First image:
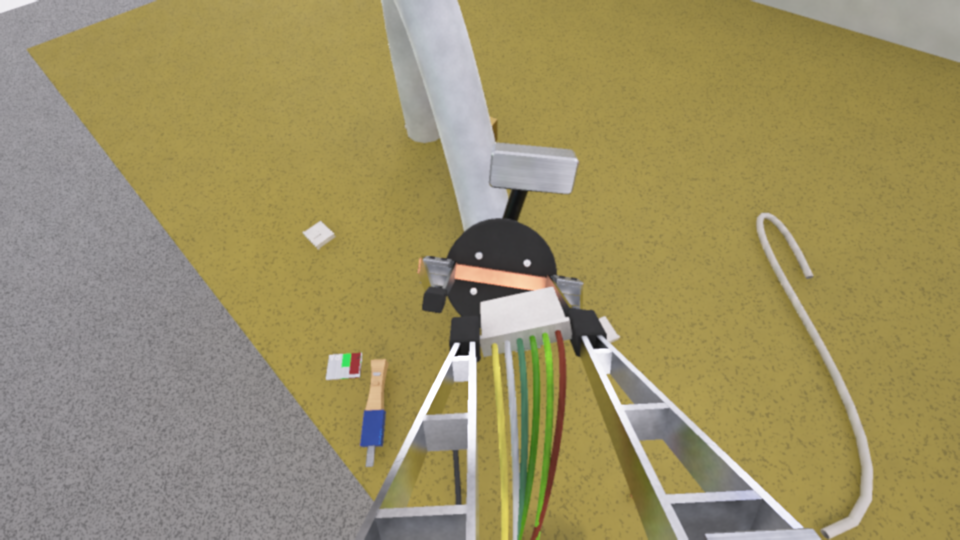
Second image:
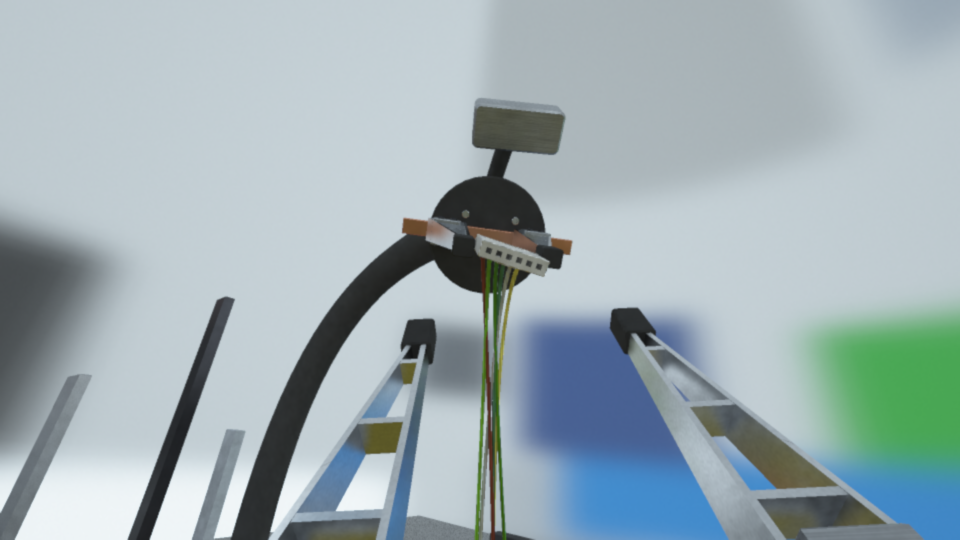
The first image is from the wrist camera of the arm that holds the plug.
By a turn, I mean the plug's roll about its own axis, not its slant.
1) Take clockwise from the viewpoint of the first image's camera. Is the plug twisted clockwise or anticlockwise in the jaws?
Anticlockwise

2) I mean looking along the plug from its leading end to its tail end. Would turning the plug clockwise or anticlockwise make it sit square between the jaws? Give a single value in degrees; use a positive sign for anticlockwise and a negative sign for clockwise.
+11

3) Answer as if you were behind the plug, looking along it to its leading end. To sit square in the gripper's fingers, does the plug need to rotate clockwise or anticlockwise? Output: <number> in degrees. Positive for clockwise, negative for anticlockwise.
+11

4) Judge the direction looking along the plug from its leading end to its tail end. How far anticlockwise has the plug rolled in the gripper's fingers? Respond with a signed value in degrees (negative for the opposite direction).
-11
